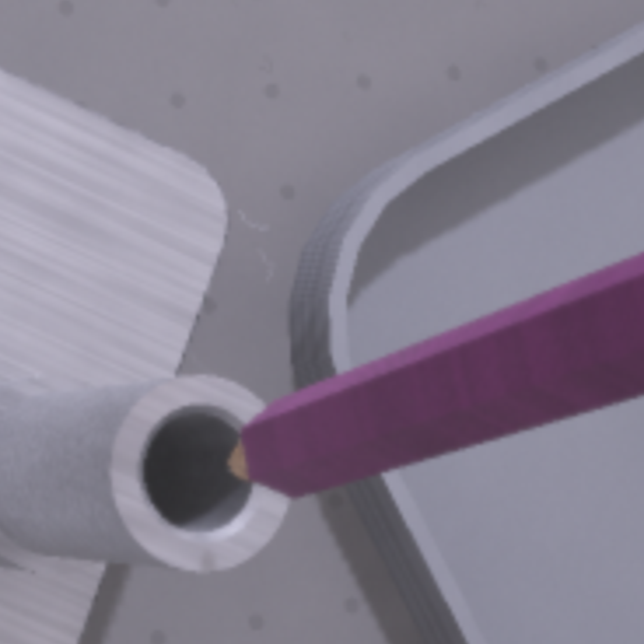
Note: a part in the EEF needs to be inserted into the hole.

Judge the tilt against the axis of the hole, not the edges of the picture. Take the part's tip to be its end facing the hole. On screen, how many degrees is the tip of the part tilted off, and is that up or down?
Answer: 8°, down
